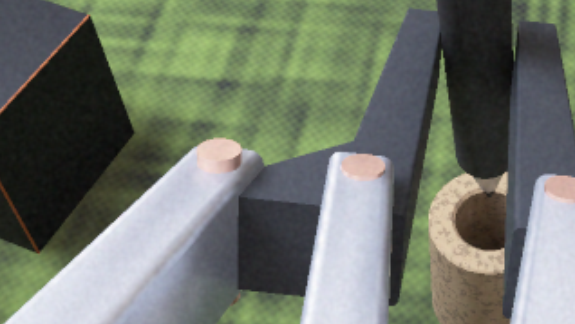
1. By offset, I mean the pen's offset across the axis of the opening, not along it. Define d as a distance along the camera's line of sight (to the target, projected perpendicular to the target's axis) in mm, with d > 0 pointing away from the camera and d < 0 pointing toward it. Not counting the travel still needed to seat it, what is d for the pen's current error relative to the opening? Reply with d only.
-4

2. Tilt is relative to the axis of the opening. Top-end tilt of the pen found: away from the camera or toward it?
The top end is tilted 7° toward the camera.

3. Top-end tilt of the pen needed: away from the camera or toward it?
The top end needs tilting 7° away from the camera.

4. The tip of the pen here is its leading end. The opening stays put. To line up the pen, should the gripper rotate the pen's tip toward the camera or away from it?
Rotate the tip 7° toward the camera.

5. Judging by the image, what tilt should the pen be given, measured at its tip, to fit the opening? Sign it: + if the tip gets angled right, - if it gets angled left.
-3°

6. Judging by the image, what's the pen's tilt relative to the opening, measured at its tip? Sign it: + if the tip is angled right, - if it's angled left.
3°

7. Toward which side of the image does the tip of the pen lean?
Right
